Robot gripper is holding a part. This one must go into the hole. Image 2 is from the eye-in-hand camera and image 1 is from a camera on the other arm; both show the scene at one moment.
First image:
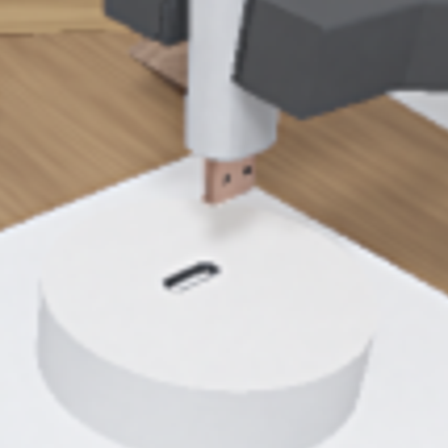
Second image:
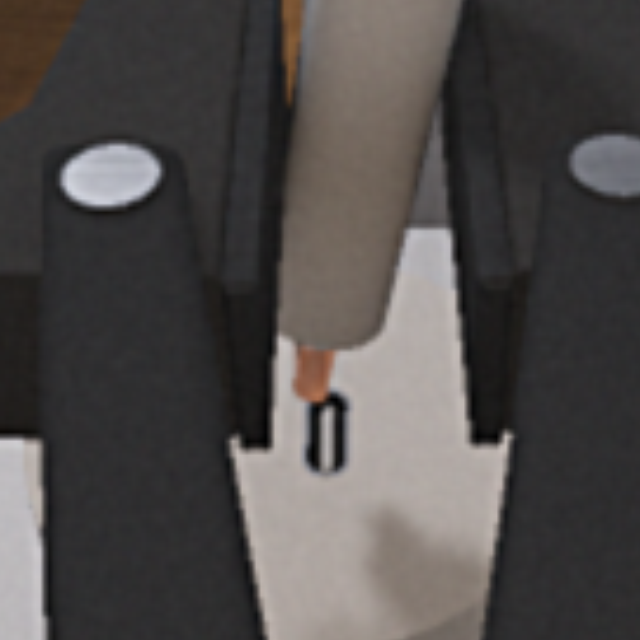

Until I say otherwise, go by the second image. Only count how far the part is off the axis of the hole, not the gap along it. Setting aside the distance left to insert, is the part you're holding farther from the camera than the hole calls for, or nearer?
Nearer

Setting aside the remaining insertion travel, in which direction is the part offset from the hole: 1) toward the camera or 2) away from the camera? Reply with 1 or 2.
1

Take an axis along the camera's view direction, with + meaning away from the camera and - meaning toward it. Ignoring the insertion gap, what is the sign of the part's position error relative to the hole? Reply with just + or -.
-

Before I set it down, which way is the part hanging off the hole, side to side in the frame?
Left

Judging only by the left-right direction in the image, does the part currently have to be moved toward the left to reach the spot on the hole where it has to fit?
No

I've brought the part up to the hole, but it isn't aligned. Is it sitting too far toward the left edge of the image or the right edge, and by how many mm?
The left edge, 1.2 mm

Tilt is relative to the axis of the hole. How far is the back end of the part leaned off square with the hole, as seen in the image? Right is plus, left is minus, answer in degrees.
8°

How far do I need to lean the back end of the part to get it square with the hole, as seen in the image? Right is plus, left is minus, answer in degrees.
-8°

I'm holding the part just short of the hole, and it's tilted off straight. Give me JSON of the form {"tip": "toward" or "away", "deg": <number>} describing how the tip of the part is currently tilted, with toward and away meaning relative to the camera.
{"tip": "away", "deg": 2}
